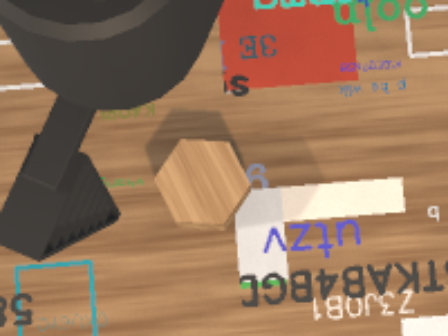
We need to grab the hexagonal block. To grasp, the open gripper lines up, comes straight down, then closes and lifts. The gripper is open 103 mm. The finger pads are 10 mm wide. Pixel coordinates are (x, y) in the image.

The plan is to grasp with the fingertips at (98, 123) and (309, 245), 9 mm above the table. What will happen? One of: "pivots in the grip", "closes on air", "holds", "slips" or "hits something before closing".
holds
